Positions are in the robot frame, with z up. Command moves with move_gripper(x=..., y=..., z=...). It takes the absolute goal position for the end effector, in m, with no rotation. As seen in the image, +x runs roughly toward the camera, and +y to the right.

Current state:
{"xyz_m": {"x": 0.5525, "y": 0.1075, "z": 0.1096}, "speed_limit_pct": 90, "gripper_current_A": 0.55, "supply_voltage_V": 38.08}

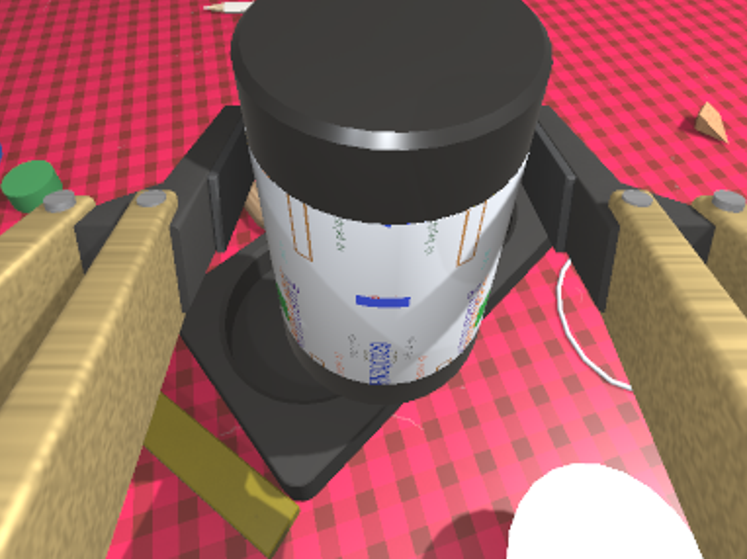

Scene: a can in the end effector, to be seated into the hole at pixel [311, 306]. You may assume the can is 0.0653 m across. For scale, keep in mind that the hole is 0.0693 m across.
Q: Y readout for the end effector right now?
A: 0.1075
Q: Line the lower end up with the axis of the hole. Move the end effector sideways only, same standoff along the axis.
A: move_gripper(x=0.5348, y=0.0793, z=0.1096)
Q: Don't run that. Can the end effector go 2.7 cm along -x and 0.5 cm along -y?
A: move_gripper(x=0.5255, y=0.1025, z=0.1096)
